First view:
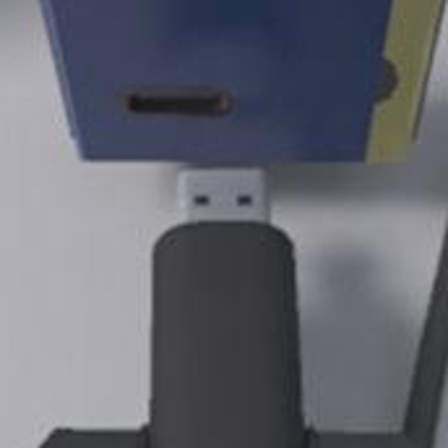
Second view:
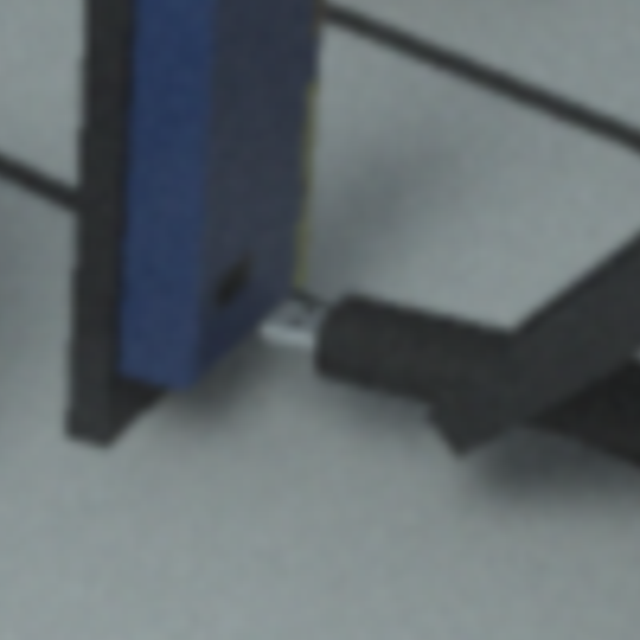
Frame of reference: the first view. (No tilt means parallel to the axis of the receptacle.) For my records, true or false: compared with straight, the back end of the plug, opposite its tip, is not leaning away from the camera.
True
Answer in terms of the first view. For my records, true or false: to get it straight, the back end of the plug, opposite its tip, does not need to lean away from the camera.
False
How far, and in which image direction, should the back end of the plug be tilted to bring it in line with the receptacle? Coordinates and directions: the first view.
2° to the left
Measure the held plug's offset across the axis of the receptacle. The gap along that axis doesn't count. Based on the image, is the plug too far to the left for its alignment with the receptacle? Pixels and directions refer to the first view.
No
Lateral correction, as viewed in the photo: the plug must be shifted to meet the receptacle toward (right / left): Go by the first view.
Left
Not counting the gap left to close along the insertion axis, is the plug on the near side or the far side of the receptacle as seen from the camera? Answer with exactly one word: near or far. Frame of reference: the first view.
far
